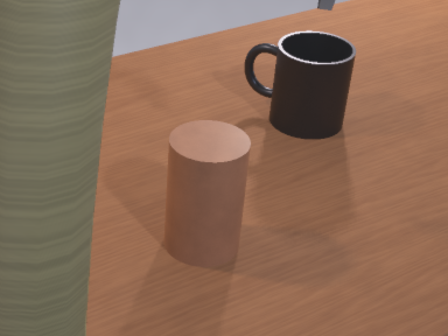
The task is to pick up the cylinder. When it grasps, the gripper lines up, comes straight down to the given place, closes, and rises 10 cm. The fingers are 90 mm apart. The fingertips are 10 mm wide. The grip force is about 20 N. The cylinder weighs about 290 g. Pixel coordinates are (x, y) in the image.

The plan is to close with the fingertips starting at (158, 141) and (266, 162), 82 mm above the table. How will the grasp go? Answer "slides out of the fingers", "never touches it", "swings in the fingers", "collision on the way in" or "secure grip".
secure grip
